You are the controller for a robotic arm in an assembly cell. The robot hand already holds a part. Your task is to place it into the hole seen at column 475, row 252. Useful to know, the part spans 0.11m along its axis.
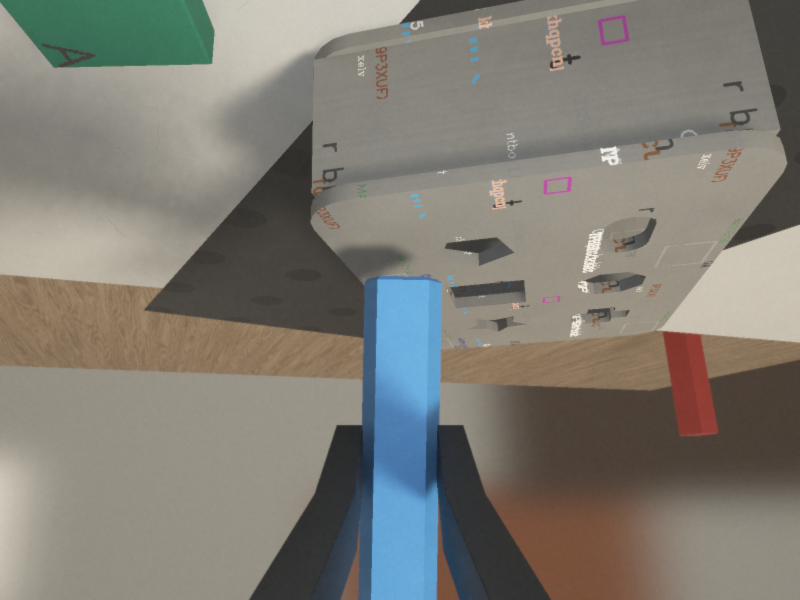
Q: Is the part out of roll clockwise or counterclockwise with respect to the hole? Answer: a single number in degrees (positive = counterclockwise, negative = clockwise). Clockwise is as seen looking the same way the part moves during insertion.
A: -12
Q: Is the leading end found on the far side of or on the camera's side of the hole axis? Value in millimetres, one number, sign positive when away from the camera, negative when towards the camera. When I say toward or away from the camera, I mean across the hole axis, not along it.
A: -8.1
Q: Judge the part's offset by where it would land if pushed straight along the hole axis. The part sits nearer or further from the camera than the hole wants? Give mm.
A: Nearer, 8.1 mm.
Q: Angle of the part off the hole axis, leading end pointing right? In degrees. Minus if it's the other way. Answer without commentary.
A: 4
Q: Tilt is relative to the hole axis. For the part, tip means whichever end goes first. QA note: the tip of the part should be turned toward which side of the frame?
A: Left
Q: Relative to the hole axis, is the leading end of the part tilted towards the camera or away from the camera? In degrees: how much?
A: 15 degrees towards
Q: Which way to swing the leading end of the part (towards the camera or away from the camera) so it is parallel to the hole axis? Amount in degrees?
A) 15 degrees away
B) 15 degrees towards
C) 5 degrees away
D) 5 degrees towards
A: A
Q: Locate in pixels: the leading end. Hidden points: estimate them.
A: (403, 278)
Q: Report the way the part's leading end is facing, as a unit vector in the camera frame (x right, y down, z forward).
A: [0.02, -1.00, 0.03]
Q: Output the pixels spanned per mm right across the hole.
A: 3.7
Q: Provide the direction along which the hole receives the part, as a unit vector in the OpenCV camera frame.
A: [-0.03, -0.95, 0.30]
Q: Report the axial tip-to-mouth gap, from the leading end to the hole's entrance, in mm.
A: 9.2
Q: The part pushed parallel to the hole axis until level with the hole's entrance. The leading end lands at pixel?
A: (402, 245)
